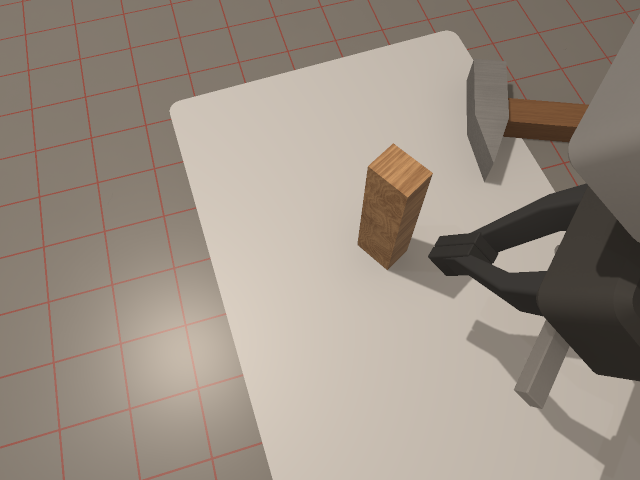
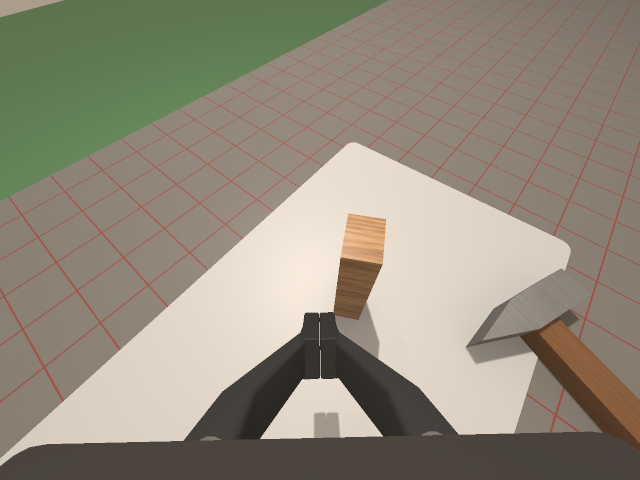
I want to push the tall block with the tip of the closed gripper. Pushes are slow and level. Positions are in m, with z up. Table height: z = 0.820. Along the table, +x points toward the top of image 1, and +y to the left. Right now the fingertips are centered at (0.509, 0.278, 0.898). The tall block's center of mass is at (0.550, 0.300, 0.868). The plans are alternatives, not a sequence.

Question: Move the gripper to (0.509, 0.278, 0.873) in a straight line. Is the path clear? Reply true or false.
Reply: true

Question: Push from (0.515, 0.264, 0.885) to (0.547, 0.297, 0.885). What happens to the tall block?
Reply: It starts to tip over.

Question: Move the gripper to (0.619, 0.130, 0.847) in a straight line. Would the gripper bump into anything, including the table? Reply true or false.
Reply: false
